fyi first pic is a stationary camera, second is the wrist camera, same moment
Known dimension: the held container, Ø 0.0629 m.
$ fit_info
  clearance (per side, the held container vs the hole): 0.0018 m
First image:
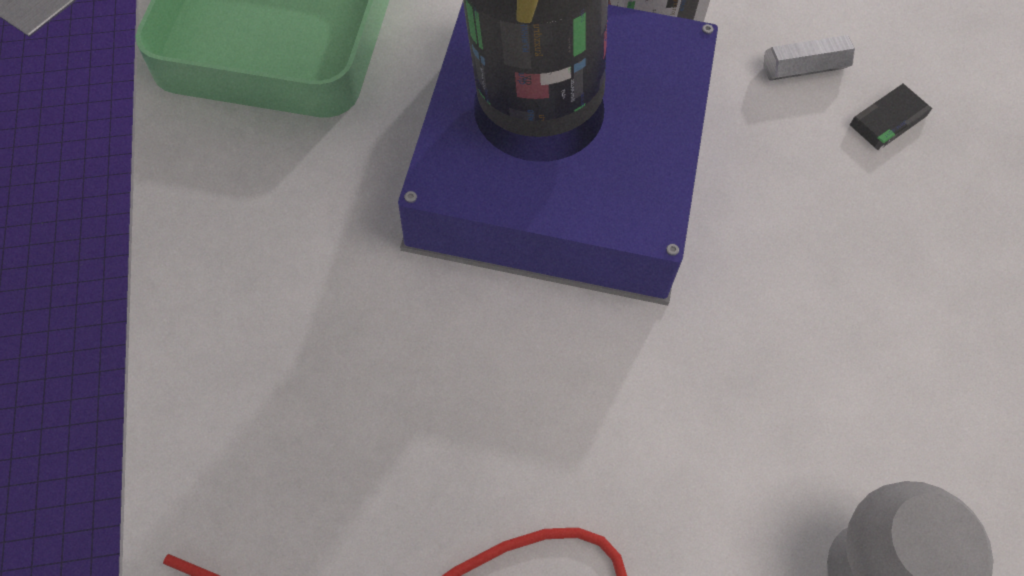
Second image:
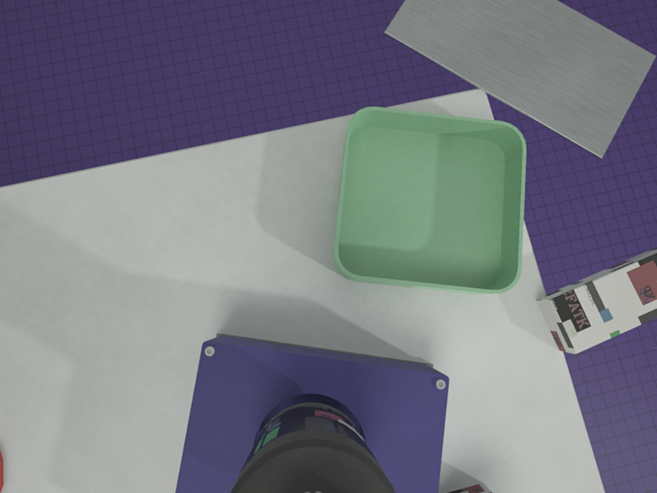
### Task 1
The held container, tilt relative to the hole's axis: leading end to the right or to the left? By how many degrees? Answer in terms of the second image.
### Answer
1° left
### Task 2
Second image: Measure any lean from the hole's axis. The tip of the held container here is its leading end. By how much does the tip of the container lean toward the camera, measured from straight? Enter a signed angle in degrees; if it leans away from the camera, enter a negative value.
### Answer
-6°
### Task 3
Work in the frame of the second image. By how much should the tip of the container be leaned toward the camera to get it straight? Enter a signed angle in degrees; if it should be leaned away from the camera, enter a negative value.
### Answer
6°
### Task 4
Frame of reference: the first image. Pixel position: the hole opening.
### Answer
(539, 107)
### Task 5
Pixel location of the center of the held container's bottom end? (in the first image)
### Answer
(540, 88)
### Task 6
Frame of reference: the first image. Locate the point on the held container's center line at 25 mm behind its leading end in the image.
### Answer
(538, 52)
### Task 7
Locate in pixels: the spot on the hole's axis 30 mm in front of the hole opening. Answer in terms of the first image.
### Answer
(542, 68)
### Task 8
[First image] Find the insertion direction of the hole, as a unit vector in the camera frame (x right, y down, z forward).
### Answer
[-0.03, 0.45, 0.89]
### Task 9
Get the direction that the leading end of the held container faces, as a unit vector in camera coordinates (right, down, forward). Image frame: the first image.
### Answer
[0.07, 0.48, 0.88]
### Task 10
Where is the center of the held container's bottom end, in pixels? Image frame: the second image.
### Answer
(309, 463)
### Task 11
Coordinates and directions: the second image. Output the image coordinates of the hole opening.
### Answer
(310, 453)
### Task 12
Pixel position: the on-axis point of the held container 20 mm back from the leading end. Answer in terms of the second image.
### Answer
(310, 474)
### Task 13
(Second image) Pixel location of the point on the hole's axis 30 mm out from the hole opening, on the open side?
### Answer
(309, 474)
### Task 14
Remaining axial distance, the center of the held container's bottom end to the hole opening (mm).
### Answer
15.0 mm
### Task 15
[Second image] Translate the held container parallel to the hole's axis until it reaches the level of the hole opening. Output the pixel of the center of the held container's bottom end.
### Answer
(310, 453)
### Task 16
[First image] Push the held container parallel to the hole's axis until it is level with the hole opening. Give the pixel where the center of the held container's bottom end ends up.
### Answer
(539, 107)
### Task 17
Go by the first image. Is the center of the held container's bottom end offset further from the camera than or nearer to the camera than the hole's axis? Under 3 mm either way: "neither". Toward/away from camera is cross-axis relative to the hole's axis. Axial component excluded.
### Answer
neither
